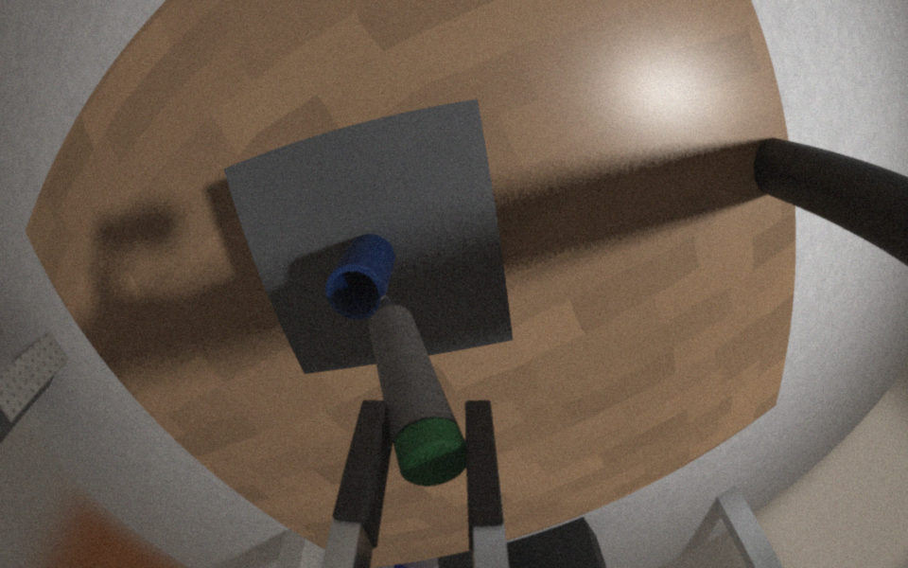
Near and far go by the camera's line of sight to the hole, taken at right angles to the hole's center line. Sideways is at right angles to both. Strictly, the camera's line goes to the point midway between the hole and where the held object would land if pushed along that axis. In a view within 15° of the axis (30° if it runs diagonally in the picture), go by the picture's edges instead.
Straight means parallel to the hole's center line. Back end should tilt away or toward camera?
away
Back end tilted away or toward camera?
toward
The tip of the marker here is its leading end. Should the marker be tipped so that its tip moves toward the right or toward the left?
Its tip should move toward the right.
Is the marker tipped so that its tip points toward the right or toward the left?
Its tip points toward the left.
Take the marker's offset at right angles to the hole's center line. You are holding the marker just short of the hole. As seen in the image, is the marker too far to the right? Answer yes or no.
Yes
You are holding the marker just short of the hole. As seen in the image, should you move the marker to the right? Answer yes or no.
No
